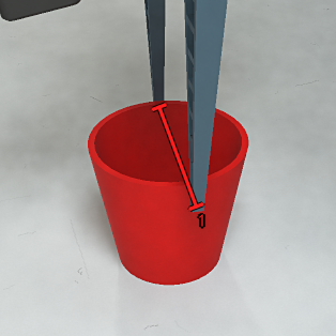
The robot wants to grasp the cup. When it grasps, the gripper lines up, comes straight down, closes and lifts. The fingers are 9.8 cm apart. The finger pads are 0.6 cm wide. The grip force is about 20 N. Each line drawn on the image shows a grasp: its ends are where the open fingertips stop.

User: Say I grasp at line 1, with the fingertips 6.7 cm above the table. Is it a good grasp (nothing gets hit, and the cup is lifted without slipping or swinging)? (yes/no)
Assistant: yes
